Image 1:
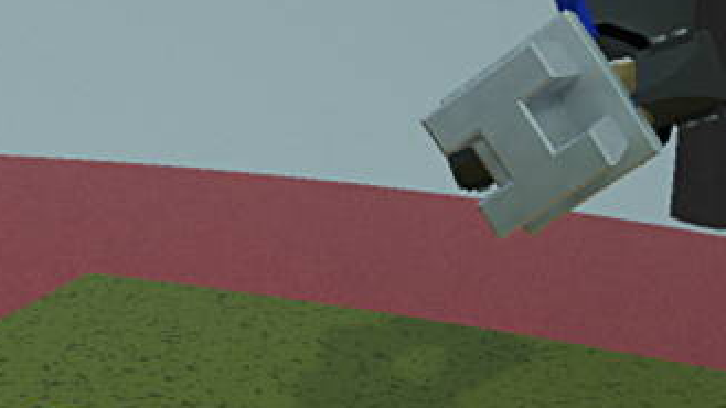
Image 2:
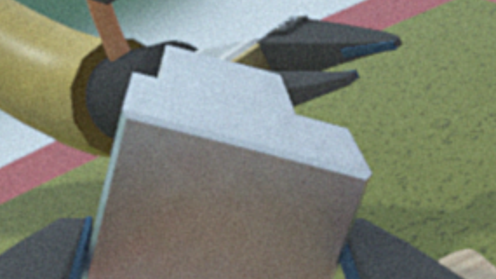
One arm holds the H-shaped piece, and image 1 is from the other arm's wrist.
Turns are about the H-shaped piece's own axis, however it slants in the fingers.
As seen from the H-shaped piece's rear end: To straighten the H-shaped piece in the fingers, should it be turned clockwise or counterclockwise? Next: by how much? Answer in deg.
15° counterclockwise
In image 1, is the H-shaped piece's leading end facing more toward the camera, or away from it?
Toward
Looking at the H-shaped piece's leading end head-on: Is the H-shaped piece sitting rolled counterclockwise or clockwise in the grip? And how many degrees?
15° counterclockwise
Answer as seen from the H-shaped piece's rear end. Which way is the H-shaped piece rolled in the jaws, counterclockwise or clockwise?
Clockwise
